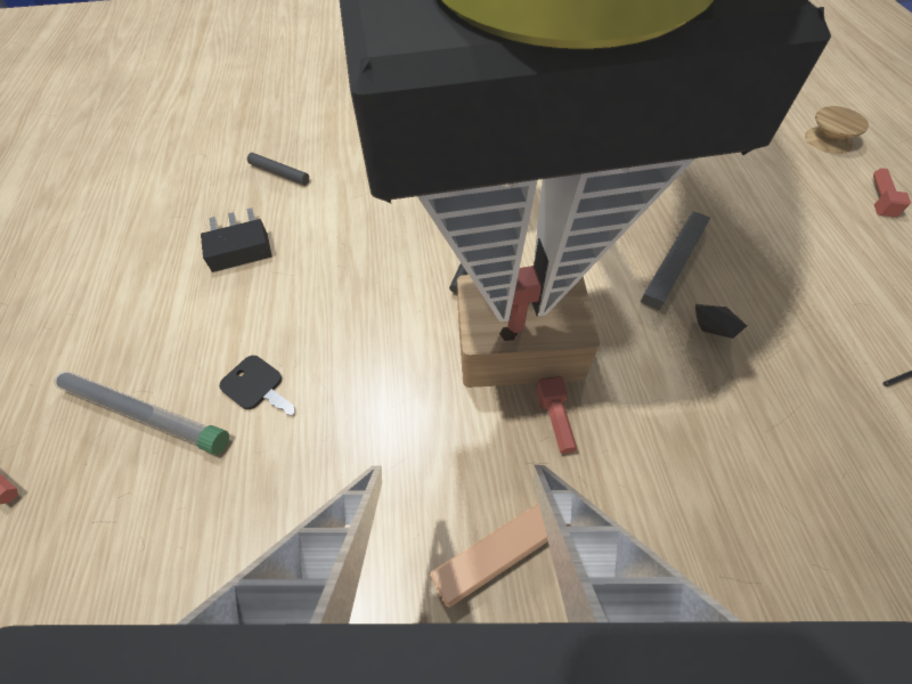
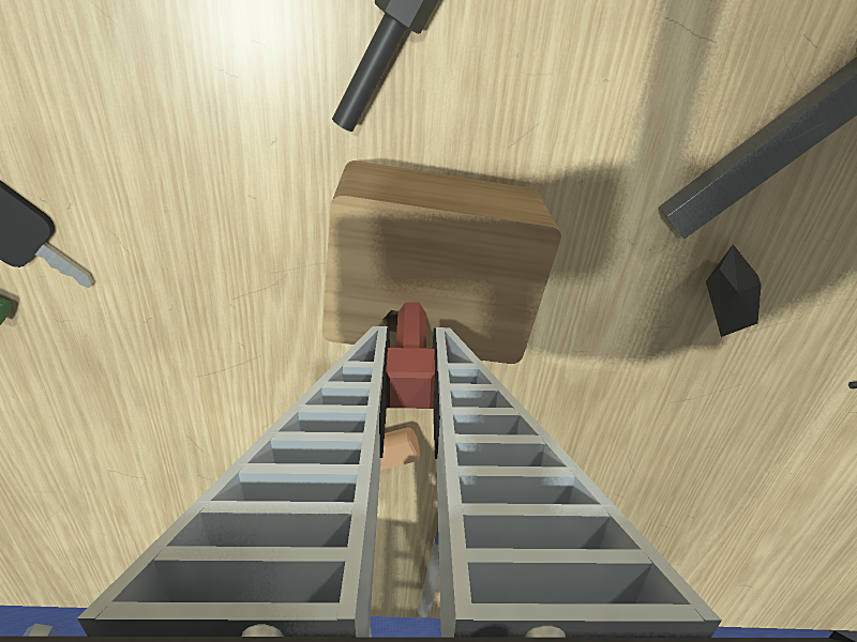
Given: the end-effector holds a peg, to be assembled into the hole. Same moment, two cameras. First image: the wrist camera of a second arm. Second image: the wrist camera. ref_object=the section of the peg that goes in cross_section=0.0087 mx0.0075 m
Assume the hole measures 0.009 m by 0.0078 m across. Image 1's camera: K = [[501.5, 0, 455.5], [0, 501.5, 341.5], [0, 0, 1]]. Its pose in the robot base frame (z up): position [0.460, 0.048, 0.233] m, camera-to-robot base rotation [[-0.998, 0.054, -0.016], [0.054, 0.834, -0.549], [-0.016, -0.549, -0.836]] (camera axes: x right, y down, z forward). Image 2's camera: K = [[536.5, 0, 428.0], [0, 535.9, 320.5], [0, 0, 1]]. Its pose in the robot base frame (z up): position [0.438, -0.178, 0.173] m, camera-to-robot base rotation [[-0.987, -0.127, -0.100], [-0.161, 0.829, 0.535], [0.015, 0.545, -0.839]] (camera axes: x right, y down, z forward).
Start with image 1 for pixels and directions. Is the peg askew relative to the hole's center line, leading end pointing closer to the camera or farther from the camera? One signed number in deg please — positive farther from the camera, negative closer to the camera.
1
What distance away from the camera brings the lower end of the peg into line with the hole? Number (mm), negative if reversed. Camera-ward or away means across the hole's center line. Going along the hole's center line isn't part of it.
-5.0
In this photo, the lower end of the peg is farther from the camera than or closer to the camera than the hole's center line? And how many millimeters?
farther, 5.0 mm
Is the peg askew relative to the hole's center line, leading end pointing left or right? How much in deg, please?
0°
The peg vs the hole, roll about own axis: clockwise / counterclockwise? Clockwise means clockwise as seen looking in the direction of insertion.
counterclockwise
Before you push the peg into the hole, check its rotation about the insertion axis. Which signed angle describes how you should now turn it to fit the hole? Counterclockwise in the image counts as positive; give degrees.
-7°
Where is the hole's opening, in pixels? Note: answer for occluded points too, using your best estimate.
(508, 333)
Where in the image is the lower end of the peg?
(516, 325)
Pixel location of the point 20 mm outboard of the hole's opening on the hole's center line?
(511, 308)
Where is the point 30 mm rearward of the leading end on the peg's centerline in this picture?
(522, 287)
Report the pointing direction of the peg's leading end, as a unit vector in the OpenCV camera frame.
[0.02, 0.53, 0.85]
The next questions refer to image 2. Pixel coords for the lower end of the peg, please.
(412, 312)
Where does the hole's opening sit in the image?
(396, 321)
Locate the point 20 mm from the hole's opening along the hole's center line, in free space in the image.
(394, 360)
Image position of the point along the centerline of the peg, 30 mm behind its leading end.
(410, 375)
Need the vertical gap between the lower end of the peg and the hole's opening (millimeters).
0.2 mm
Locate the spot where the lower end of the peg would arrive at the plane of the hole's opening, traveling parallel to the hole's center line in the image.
(412, 312)
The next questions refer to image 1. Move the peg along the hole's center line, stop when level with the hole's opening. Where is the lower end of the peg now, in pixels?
(516, 326)
